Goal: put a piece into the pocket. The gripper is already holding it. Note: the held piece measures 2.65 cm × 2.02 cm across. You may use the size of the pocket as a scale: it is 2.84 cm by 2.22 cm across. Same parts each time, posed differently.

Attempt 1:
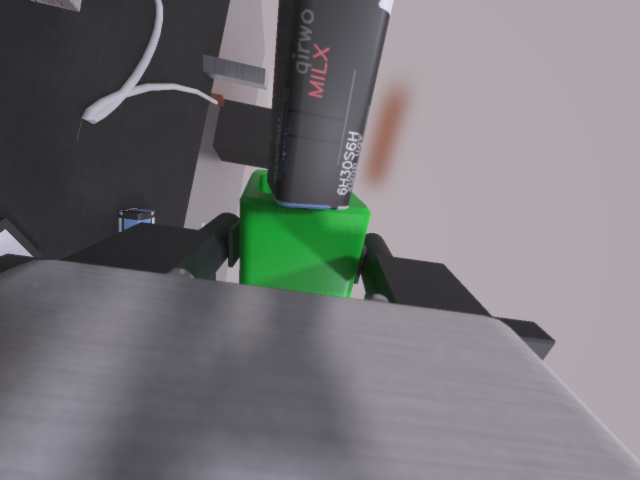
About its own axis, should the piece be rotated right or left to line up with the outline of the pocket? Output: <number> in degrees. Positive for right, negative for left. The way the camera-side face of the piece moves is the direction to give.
-8
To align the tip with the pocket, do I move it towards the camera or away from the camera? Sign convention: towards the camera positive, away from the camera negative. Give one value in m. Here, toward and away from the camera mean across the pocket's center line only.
-0.015
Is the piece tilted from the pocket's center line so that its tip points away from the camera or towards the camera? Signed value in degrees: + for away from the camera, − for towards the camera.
0
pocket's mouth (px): (290, 184)

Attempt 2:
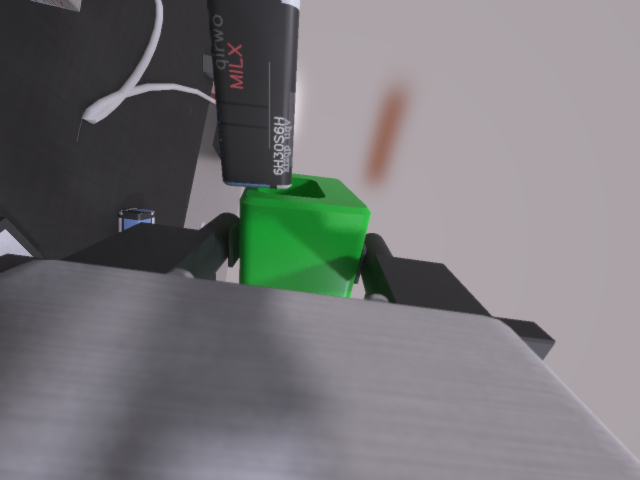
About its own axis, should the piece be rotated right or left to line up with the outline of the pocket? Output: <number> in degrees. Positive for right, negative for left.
1
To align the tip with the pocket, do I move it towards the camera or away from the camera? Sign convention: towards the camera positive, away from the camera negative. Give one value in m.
-0.002
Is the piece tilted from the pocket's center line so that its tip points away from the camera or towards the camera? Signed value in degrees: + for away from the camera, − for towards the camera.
2
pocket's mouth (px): (290, 184)

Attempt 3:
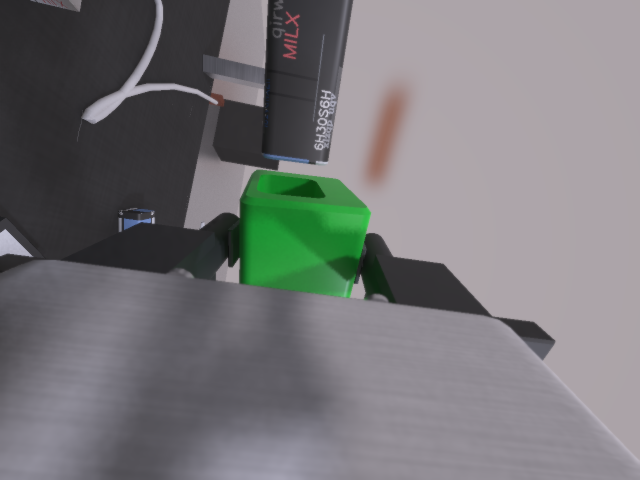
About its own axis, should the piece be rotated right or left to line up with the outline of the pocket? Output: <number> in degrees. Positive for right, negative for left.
0
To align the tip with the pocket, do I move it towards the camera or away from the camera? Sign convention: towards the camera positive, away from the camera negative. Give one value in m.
0.000
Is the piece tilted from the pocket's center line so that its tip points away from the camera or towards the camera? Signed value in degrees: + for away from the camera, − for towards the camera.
0
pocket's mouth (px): (290, 184)
